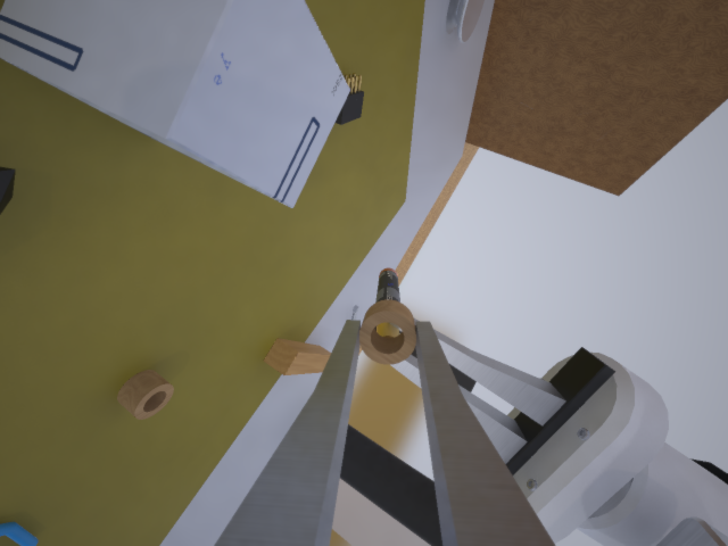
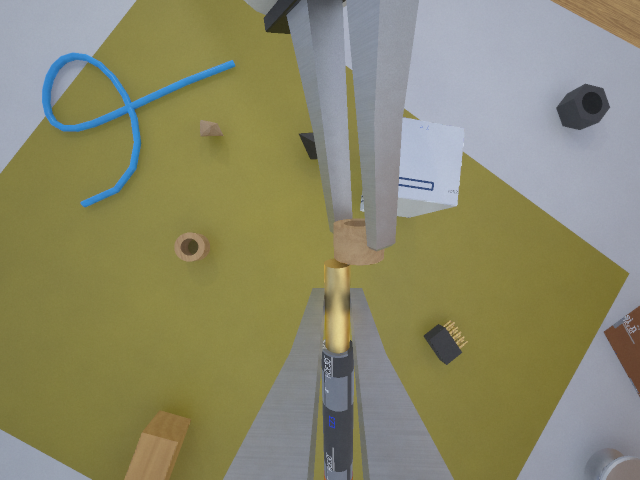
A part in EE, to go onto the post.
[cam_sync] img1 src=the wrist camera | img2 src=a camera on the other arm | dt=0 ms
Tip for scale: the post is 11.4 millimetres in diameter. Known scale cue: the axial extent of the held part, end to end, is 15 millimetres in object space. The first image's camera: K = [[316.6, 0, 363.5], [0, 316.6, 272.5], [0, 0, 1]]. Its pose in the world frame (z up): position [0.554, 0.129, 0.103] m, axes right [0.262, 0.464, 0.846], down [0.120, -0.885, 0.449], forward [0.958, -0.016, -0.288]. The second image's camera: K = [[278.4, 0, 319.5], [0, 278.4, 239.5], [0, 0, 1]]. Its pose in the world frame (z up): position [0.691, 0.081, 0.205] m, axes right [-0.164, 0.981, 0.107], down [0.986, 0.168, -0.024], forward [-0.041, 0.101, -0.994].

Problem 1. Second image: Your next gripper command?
Tilt the part's tail end 2° to the near side, pivoting on its leading end. Move the part 9.4 mm left and 6.4 mm to the near side. Then guide it straight on.
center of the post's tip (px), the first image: [387, 347]
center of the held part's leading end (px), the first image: [388, 324]
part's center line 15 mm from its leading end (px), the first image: [387, 338]
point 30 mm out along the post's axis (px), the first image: [387, 386]
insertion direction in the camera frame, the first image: [0.08, -0.22, 0.97]
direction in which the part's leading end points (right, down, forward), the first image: [0.11, -0.20, 0.97]
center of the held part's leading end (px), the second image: [358, 256]
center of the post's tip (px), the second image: [337, 263]
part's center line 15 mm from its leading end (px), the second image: [358, 224]
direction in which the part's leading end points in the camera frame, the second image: [0.03, 0.97, 0.26]
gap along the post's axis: 0.5 mm
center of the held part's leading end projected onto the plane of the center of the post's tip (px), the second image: [358, 258]
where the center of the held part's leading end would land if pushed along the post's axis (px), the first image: [388, 323]
